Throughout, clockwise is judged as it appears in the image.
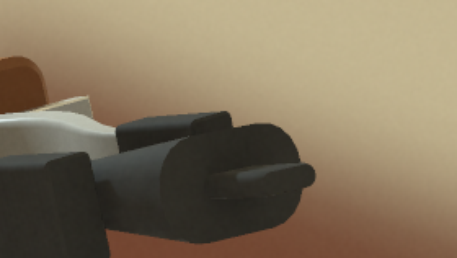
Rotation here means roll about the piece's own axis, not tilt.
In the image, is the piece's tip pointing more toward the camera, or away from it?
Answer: Toward
